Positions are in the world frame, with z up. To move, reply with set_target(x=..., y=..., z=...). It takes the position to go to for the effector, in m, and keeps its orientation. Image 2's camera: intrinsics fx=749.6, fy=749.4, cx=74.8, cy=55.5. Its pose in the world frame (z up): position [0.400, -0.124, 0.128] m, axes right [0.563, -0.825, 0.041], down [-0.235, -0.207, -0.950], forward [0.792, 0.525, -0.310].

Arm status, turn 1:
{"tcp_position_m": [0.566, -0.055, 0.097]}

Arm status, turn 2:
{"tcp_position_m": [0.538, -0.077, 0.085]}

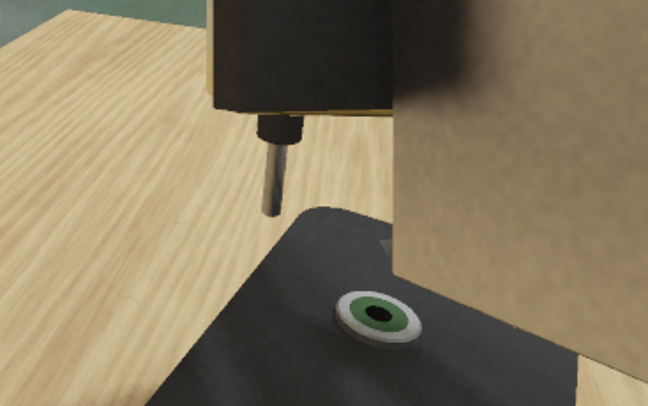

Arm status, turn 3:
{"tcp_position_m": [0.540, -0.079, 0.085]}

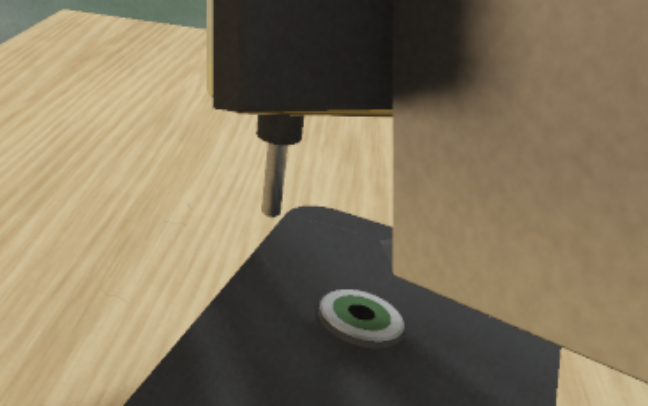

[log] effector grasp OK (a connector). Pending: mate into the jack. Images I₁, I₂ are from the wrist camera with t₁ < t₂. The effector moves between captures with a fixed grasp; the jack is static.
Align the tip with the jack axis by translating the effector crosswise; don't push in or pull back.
set_target(x=0.521, y=-0.103, z=0.085)
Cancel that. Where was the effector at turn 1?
[0.566, -0.055, 0.097]
